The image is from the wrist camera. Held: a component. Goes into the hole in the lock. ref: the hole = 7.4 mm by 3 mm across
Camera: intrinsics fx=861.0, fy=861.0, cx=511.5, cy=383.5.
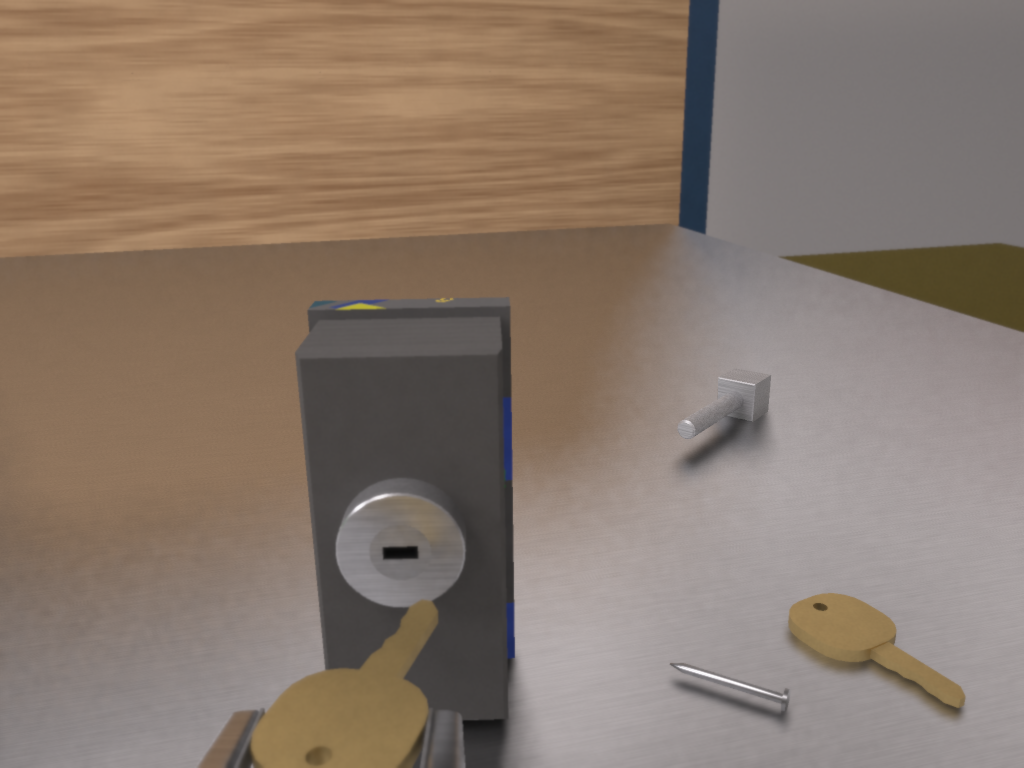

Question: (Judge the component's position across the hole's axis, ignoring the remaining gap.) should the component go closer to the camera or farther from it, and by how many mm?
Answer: closer to the camera, 4.3 mm
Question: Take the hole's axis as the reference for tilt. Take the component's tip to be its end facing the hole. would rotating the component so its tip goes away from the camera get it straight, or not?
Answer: yes
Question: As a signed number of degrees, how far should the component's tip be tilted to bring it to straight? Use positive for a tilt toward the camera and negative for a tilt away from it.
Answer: -3°
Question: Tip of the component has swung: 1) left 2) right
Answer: 2
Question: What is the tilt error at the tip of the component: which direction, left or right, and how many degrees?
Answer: Right, 17°
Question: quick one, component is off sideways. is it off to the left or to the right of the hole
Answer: to the right
